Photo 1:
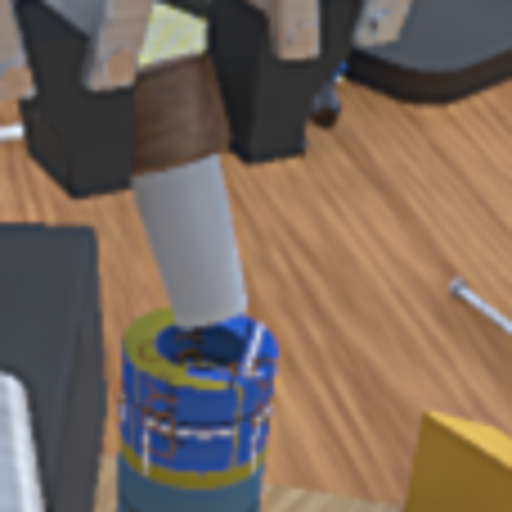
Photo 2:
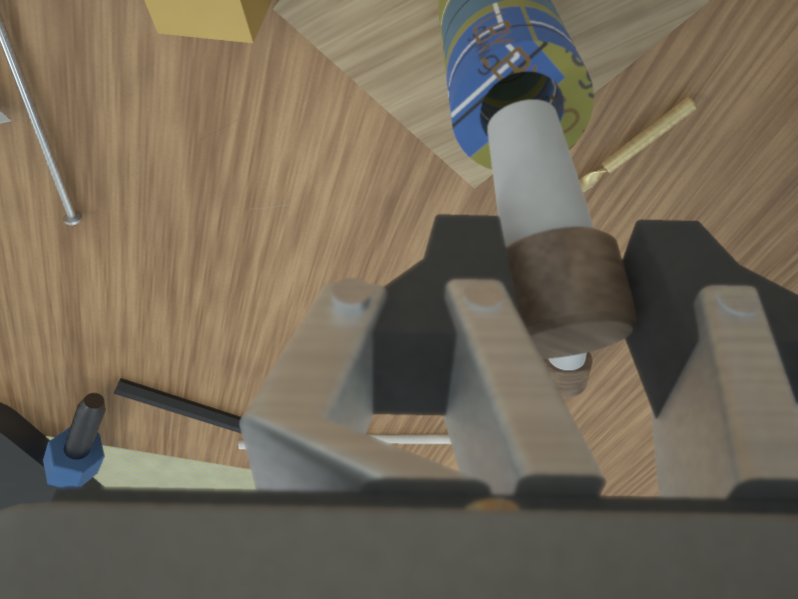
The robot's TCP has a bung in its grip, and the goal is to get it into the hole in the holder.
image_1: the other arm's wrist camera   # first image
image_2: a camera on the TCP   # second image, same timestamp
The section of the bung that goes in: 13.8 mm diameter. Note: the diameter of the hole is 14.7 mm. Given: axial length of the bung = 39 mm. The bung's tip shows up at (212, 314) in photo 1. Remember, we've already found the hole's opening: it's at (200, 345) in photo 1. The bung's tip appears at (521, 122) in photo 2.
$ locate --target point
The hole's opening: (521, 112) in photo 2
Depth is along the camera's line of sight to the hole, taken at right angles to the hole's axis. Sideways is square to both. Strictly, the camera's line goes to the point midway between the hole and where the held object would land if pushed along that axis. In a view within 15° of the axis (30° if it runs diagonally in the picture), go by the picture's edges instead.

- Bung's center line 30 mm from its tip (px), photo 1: (161, 124)
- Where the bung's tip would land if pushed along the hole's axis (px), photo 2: (516, 106)
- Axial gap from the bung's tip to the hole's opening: 6 mm
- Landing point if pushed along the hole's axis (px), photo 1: (209, 347)
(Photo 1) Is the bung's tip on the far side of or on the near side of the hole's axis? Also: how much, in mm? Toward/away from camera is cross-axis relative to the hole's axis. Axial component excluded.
0 mm
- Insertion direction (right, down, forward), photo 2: [0.00, -0.70, 0.71]
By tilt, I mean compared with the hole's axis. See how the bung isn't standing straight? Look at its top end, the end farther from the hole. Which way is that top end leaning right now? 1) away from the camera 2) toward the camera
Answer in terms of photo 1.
1
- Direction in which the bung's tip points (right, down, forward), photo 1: [0.24, 0.92, 0.32]
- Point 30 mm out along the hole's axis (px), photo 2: (552, 214)
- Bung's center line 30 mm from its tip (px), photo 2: (558, 287)
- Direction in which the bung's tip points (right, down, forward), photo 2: [-0.11, -0.93, 0.36]
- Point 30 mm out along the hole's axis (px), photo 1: (214, 171)
